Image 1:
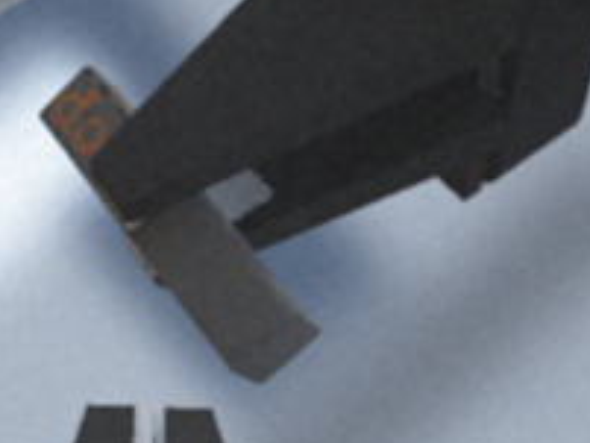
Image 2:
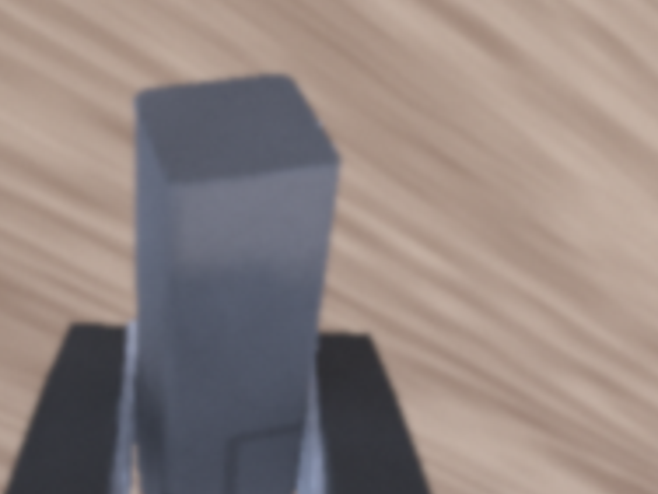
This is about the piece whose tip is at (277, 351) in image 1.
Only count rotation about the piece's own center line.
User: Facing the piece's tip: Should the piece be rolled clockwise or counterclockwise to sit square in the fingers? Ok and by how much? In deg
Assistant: 16° clockwise

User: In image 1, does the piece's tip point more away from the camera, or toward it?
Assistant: Toward
